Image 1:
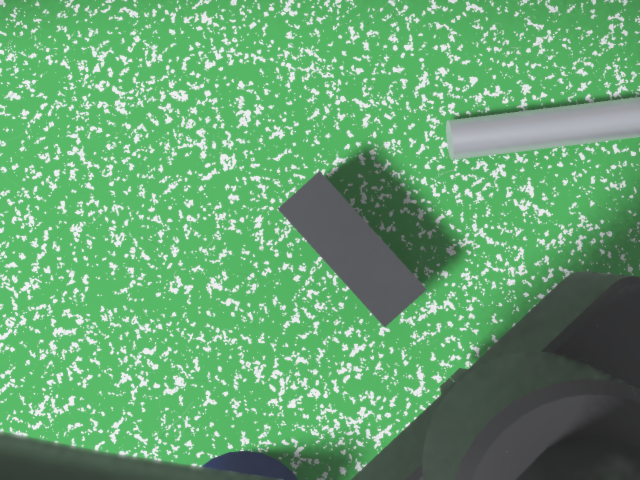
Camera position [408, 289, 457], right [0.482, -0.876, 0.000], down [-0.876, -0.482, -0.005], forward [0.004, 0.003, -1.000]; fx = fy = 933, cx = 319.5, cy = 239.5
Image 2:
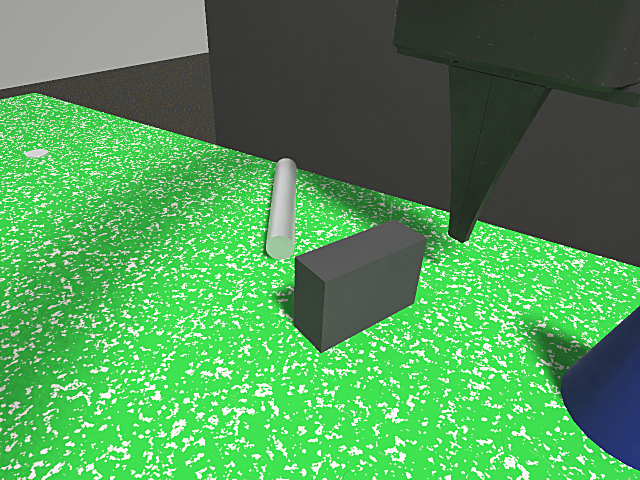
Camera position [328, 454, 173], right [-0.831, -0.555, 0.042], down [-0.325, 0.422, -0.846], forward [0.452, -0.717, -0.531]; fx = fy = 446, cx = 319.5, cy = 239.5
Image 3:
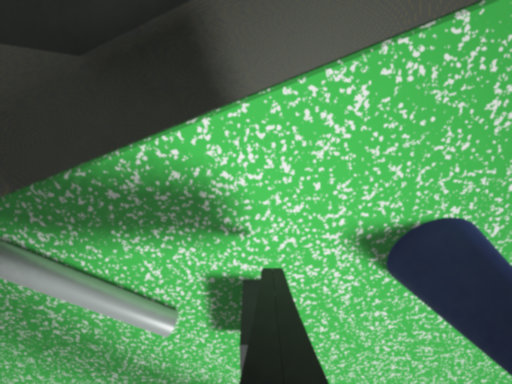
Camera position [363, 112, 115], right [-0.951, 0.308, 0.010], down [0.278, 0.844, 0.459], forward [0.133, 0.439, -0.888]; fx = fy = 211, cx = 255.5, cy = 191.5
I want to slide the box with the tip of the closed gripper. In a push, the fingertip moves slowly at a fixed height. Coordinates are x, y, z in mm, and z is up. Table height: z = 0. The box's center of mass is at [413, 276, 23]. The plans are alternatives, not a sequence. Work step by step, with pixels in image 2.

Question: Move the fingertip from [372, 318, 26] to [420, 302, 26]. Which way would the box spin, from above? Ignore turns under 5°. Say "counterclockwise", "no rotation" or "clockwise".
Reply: Center of mass: [359, 282]
Path: [393, 359] to [323, 297]
Looking along the push, its line passes 27 mm left of the center of mass.
Pushing on the left turns it clockwise.
Answer: clockwise

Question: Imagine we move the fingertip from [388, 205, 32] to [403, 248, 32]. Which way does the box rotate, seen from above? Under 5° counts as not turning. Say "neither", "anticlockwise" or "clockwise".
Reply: Center of mass: [359, 282]
Path: [450, 230] to [399, 253]
The line of the push goes through the center of mass.
That leaves almost no lever to turn it.
Answer: neither

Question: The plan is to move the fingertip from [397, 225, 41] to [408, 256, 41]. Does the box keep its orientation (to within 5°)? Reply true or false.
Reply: Center of mass: [359, 282]
Path: [427, 226] to [389, 242]
Looking along the push, its line passes 1 mm right of the center of mass.
That leaves almost no lever to turn it.
Answer: true
